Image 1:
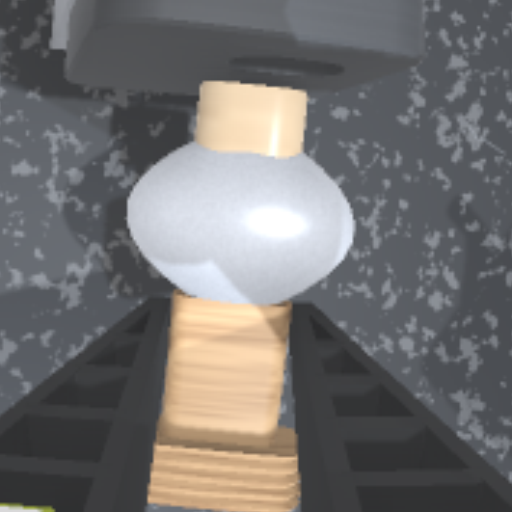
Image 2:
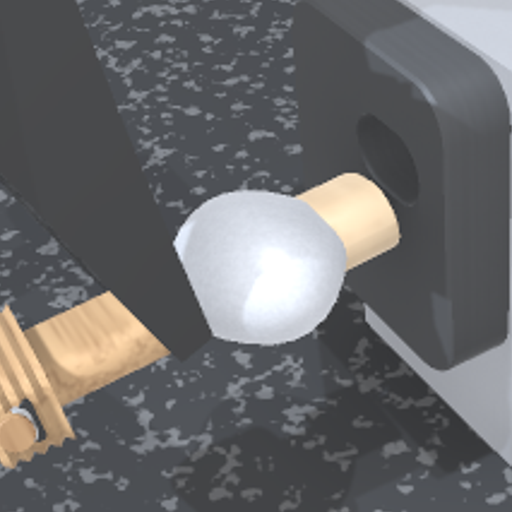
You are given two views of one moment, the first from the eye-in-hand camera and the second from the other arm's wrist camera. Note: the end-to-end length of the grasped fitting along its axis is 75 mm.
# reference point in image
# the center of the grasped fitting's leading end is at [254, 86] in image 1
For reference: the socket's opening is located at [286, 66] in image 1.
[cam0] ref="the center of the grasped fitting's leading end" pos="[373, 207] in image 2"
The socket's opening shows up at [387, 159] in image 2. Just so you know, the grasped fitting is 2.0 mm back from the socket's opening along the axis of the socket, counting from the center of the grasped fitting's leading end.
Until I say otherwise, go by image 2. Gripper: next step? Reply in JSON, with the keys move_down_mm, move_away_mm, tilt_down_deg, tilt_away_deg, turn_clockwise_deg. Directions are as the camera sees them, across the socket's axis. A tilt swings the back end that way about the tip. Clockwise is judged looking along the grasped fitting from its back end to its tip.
{"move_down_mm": -6.8, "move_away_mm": -7.9, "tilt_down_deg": -5, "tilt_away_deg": -5, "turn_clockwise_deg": 17}

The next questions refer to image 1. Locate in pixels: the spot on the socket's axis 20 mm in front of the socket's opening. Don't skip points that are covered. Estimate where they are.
[281, 191]

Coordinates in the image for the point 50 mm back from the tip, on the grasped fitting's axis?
[225, 369]

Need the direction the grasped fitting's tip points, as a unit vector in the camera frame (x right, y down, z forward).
[0.10, -0.99, -0.09]

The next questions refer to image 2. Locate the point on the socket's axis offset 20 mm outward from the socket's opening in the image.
[281, 198]

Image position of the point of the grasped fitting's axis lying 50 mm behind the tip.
[109, 335]

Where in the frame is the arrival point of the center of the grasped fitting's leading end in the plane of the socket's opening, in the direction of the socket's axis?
[383, 203]

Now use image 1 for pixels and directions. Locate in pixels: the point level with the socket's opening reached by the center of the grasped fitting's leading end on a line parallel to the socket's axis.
[255, 75]
